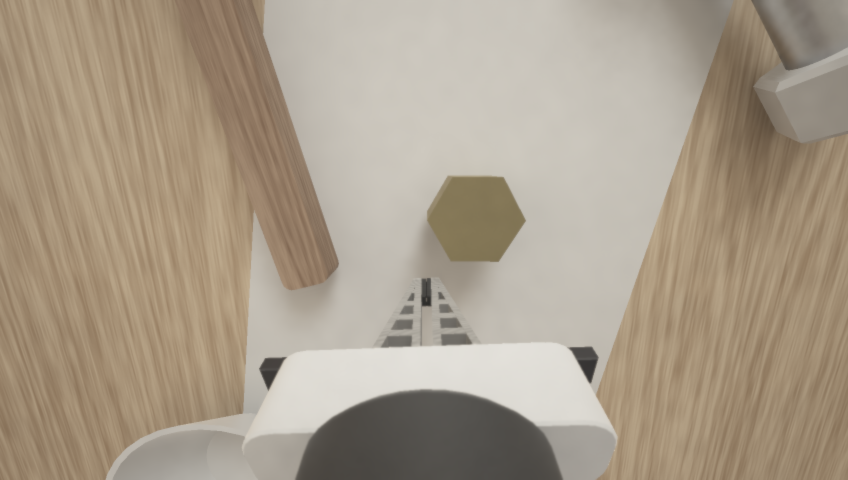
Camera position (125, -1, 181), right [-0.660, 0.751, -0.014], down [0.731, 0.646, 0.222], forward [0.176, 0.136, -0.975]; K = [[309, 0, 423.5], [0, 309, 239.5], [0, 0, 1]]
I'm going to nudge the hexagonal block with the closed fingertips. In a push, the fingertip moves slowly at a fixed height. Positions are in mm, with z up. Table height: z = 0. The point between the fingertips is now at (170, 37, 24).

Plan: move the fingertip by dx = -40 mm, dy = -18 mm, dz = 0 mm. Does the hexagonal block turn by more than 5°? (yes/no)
yes

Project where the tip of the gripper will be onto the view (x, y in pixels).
(452, 204)

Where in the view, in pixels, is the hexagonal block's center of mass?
(471, 215)

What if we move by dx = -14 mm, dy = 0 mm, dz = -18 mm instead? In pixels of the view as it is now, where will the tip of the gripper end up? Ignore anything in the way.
(442, 254)

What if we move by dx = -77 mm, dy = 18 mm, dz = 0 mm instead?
(554, 196)
